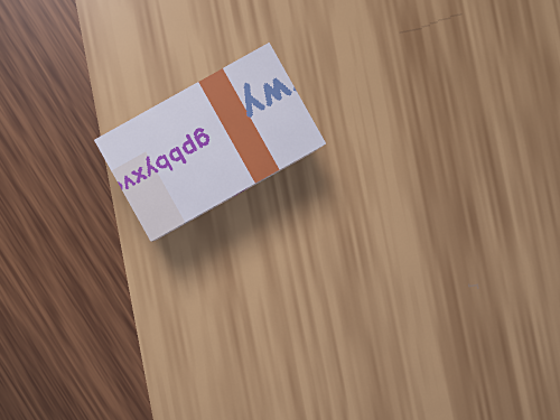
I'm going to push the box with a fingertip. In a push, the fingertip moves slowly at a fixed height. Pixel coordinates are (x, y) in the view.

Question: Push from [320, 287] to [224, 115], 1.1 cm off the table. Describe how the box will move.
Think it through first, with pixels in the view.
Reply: In the view, it goes mostly up.
The center of mass is at [209, 146].
The push's line passes right of the center of mass.
Pushing up, right of the center of mass, turns it counterclockwise.
Answer: It slides, and turns counterclockwise by about 40° (seen from above).
